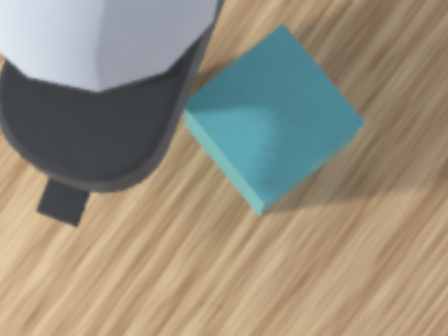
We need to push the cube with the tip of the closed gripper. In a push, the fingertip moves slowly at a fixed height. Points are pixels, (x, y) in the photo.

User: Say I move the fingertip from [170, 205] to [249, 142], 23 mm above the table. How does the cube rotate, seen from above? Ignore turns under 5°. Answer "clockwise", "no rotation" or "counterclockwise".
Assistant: no rotation
